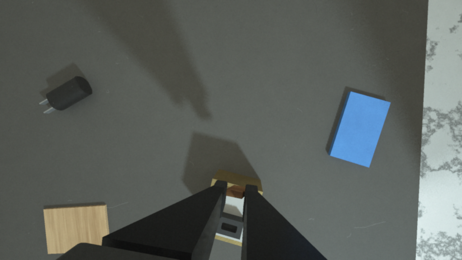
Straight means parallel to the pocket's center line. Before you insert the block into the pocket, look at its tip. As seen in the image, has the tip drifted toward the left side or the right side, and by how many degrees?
The right side, 10.9 degrees
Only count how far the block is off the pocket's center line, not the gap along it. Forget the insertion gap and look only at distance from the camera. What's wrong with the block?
Too close to the camera.
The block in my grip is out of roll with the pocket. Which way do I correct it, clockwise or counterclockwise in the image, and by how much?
Clockwise, by 6.8°.
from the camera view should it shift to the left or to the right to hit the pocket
to the left
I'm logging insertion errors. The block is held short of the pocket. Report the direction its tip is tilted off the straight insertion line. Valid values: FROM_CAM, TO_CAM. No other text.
FROM_CAM
